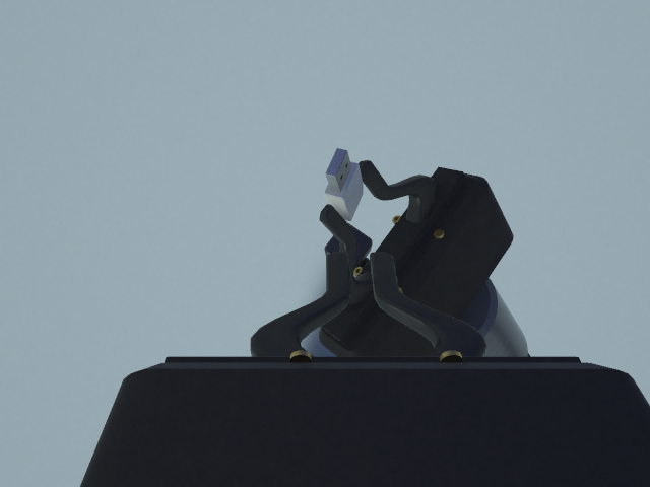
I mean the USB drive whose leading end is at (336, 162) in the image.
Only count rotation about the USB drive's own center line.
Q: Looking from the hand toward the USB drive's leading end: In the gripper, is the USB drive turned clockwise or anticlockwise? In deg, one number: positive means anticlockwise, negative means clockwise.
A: -15
